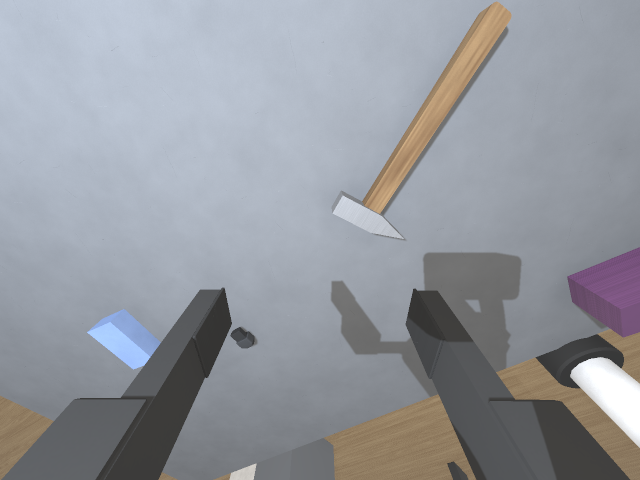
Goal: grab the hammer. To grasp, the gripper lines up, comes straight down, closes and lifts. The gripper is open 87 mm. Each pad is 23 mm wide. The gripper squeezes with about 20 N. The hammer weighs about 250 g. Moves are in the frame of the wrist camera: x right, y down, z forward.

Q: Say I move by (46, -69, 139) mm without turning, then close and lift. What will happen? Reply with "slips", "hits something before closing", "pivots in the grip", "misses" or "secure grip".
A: secure grip

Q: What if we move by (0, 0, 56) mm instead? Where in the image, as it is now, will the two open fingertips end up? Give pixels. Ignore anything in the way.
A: (258, 284) and (379, 285)

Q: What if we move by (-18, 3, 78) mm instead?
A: (243, 283) and (350, 283)

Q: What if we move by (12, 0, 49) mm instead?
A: (272, 286) and (398, 286)

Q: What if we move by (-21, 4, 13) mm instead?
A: (199, 307) and (360, 308)
